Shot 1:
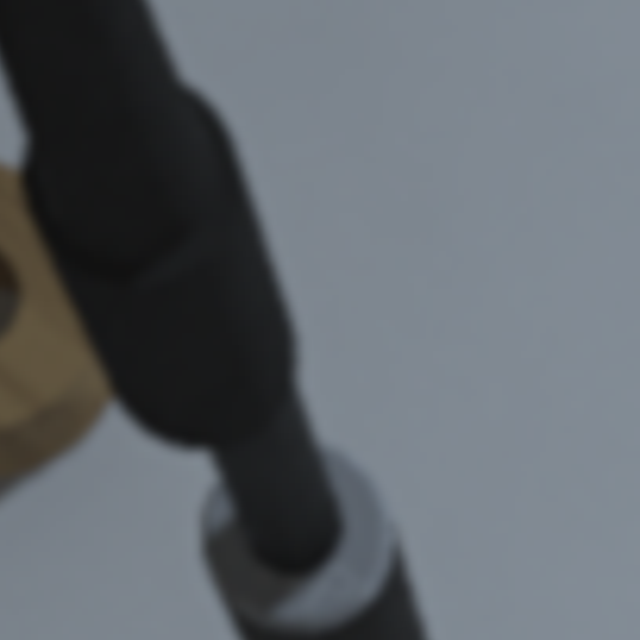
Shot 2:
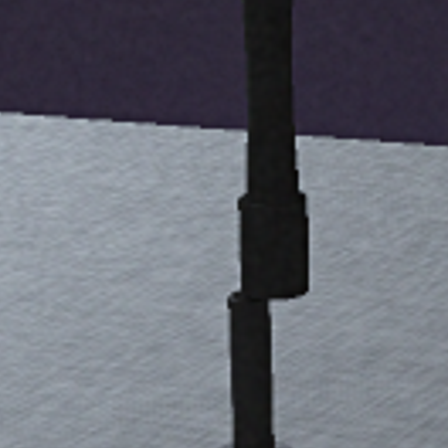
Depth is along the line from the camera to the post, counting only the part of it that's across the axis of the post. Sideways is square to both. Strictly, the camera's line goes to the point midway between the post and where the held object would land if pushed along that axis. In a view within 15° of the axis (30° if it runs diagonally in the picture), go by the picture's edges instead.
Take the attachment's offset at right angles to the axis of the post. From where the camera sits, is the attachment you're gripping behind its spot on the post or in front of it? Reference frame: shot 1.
In front

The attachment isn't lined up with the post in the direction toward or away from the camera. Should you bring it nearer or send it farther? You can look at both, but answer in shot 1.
Farther
